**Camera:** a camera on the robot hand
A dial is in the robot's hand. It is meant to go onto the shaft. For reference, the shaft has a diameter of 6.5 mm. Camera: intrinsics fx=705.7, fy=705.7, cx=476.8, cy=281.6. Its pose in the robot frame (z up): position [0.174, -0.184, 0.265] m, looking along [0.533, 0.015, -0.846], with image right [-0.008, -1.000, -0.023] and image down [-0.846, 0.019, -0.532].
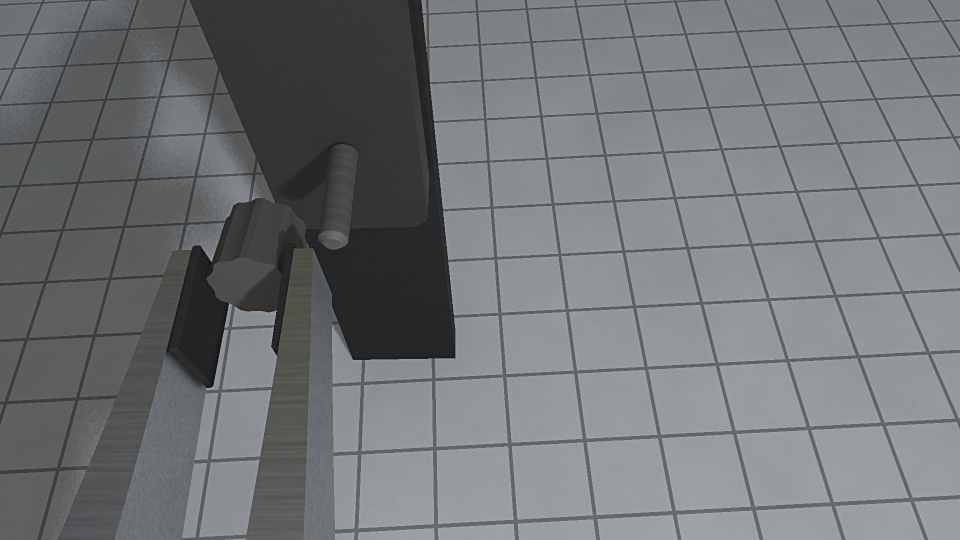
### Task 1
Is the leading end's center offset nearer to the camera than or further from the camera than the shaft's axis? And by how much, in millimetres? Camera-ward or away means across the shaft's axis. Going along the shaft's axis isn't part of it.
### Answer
nearer, 6.8 mm
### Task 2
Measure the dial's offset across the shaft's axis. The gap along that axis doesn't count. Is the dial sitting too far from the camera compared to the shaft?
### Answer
No
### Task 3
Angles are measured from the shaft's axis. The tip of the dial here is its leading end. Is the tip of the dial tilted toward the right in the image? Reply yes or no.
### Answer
yes
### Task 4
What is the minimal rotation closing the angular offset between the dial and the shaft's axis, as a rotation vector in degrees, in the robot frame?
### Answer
[0, -9, 0]
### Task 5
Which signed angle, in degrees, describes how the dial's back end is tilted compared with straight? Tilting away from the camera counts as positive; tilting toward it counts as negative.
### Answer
-8°
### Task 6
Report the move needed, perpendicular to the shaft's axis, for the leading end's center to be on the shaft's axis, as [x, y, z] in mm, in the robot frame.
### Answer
[0.0, -10.9, -10.7]
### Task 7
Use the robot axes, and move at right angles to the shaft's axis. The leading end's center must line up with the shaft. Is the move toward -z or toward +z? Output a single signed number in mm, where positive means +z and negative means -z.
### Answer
-10.7
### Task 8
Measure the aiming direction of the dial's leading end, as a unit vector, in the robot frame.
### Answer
[0.99, 0.00, -0.15]
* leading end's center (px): (267, 226)
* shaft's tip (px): (332, 244)
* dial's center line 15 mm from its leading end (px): (252, 282)
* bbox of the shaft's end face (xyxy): [323, 239, 341, 249]
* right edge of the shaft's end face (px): (341, 245)
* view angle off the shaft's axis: 55 degrees
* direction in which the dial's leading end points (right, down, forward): [0.00, -0.75, 0.66]
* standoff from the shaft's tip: 2.9 mm
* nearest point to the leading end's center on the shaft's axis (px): (331, 255)
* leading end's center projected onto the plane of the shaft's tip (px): (269, 215)
